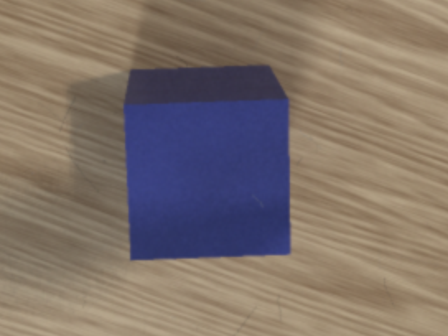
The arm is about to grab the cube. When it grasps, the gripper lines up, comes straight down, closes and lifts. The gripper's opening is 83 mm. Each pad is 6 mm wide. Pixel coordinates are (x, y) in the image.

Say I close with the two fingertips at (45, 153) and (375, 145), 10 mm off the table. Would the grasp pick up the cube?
Yes.
